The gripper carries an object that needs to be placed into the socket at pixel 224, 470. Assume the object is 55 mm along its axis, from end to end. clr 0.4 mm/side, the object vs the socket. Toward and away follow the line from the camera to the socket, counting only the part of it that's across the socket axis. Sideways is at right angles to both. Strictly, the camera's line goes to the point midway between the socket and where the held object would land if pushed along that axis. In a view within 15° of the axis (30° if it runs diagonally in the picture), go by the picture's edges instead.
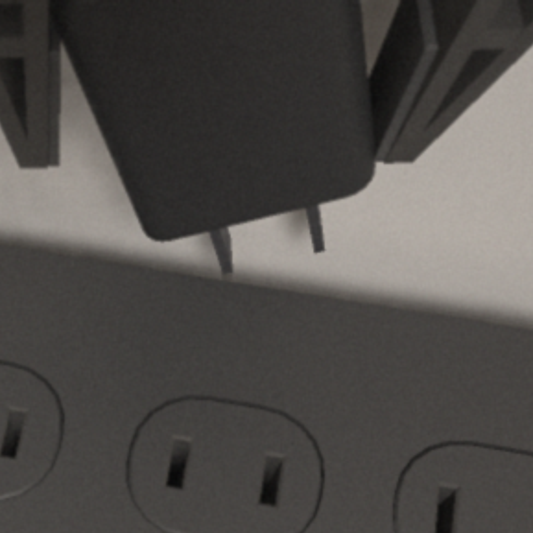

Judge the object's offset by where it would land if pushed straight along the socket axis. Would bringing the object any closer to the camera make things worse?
No

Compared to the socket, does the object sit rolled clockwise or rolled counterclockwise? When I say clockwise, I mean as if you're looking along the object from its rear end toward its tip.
Counterclockwise

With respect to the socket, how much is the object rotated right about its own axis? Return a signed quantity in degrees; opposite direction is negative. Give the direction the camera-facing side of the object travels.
11.9

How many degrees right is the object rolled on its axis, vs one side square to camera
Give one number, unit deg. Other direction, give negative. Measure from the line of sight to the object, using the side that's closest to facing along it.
-6.9

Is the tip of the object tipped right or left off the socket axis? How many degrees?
20.5 degrees right

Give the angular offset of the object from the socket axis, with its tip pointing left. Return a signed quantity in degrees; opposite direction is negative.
-20.5

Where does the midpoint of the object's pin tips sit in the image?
[271, 246]

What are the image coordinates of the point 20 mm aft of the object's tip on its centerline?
[246, 146]

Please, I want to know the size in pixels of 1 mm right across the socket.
7.4

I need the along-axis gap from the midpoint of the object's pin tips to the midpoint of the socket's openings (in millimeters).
2.7

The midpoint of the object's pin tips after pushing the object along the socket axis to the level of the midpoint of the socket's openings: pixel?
[268, 257]

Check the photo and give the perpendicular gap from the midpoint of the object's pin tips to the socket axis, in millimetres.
34.1
